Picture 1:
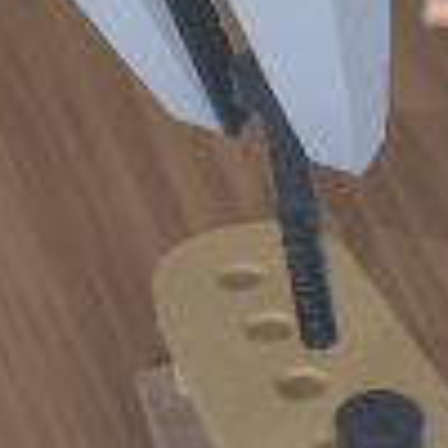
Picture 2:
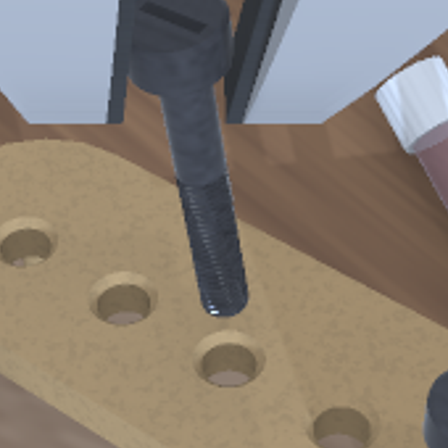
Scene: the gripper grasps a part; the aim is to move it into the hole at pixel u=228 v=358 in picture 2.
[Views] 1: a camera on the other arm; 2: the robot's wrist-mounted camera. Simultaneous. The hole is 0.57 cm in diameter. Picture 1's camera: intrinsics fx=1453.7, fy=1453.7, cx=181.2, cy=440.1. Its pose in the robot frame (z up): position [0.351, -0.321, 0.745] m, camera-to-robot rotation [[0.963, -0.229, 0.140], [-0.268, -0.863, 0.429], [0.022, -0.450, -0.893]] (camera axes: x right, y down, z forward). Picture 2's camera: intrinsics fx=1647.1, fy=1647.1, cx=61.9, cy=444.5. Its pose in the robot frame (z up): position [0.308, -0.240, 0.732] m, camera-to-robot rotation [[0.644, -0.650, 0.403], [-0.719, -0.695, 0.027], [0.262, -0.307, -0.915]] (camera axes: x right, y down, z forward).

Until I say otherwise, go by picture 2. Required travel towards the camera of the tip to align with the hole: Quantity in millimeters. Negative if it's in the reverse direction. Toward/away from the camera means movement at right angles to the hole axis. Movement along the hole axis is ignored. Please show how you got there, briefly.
Picture 2: tip at (225, 300), hole at (228, 358)
Picture 1: tip at (320, 340), hole at (302, 382)
Let g be the gap along the axis, d the offset away from picture 2's camera, and s the offset to the right in picture 2
s ≈ -0.3 mm
In picture 2 it looks 6.0 mm out along the axis: 0.63 g + 0.78 d = 6.0
In picture 1 it looks 2.6 mm across the axis (right is positive): 0.59 d + 0.8 s = 2.6
Solving: g = 3.6 mm, d = 4.8 mm
Answer: 4.8
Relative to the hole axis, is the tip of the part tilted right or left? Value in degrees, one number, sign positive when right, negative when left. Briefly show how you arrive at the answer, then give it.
Tip at (225, 300)
30 mm back along its center line: (185, 83)
If it were straight, that would be at (222, 74)
The difference has a component of 38.0 px left
At about 11.5 px/mm, that's 38.0 / 11.5 = 3.3 mm
Its rear end leans asin(3.3 / 30) = 6° that way, so its tip points right
Answer: 6
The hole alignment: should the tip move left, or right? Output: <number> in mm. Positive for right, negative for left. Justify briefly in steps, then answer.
Tip at (225, 300), hole at (228, 358)
Gap along the axis ≈ 3.5 mm
Pushed straight in, it lands at (225, 322)
Its miss has a component of 3.0 px left
Scale that way ≈ 9.78 px/mm
Offset = 3.0 / 9.78 = 0.3 mm
Answer: 0.3
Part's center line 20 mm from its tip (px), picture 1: (295, 197)
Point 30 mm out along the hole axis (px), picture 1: (288, 166)
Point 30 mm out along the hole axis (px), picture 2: (227, 143)
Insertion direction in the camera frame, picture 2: [0.09, 0.59, 0.81]
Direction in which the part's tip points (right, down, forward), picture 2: [0.20, 0.56, 0.80]
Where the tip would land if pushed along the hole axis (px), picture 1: (321, 362)
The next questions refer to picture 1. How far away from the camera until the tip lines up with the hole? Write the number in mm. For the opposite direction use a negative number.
-4.1
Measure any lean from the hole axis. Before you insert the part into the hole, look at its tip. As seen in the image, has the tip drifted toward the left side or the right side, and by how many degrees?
The right side, 6 degrees
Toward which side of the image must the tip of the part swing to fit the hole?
Left
